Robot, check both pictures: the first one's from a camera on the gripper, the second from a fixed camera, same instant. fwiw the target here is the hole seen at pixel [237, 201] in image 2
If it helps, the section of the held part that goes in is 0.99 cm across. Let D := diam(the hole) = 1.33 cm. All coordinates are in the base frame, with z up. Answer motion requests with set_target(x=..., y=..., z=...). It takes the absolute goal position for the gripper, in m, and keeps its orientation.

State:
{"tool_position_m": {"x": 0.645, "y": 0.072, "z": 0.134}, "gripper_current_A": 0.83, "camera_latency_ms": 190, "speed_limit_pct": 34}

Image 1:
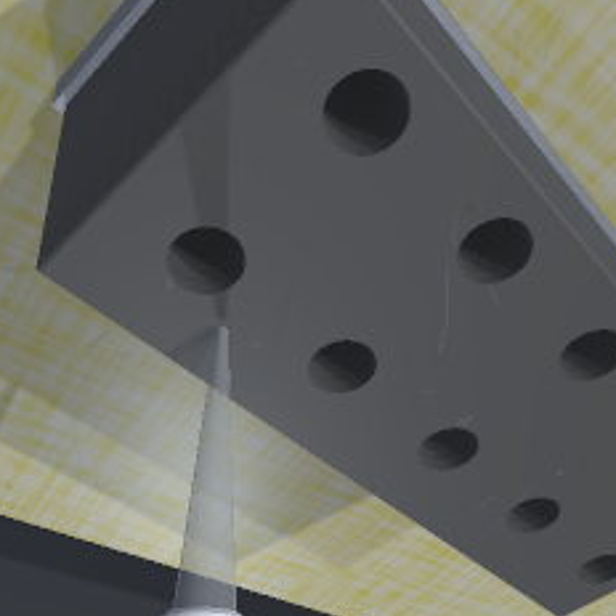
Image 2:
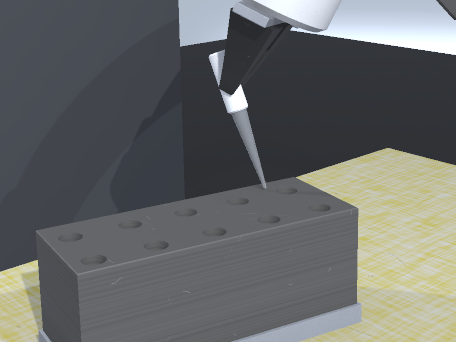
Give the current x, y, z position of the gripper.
{"x": 0.645, "y": 0.072, "z": 0.134}
